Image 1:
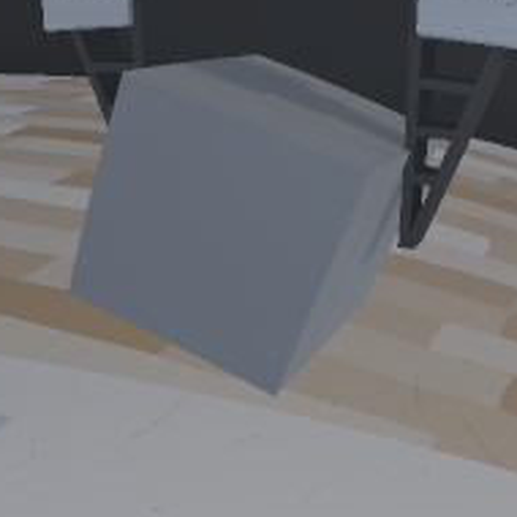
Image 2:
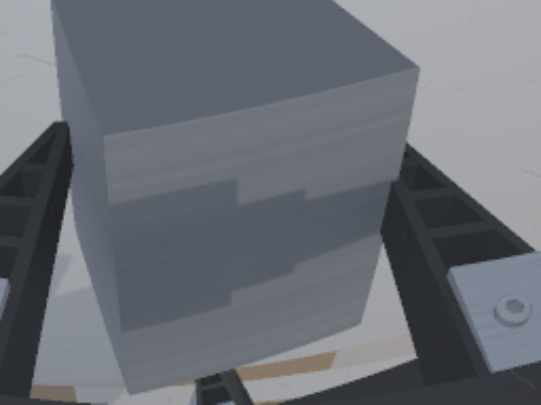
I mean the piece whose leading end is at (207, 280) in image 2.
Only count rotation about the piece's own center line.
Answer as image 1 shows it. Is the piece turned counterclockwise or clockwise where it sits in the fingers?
Clockwise
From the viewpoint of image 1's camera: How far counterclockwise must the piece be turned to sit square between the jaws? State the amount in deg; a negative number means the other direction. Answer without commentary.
+19
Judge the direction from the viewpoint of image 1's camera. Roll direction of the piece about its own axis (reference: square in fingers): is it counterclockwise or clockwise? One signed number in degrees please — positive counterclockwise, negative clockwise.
-19
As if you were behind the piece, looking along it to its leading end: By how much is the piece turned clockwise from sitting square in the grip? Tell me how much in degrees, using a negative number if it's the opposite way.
-19
